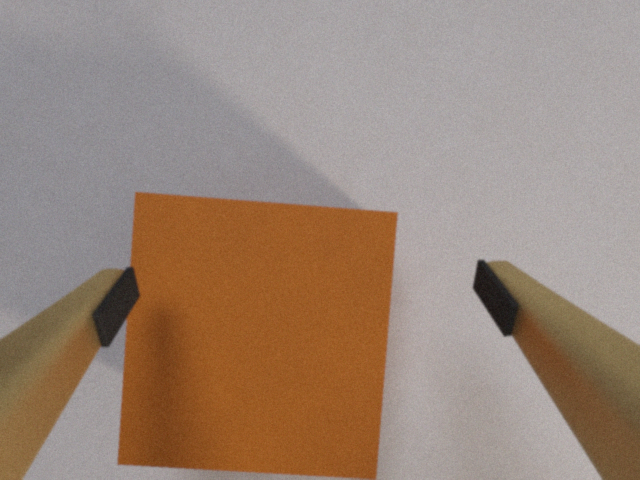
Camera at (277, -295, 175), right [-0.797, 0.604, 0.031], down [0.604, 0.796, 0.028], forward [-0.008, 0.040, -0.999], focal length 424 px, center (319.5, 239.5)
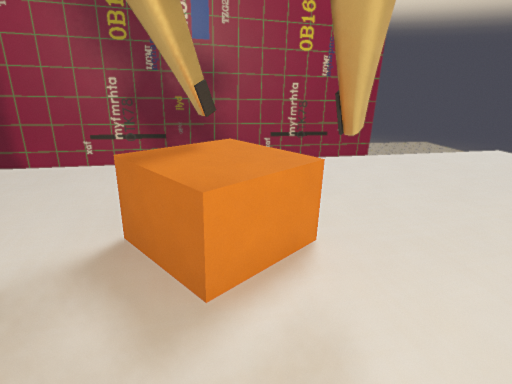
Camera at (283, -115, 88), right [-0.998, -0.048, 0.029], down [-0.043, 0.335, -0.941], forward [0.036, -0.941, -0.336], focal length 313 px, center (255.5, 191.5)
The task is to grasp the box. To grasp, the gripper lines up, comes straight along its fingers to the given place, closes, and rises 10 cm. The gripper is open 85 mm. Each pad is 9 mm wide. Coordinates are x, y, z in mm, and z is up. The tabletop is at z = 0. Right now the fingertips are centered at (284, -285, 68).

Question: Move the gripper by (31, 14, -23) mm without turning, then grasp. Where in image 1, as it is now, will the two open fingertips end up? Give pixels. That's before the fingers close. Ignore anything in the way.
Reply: (113, 370) and (391, 363)

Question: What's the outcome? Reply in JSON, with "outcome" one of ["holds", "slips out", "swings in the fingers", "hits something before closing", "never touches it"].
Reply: {"outcome": "holds"}

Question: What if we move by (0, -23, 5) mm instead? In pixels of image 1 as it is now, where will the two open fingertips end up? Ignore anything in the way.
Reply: (69, 207) and (427, 201)
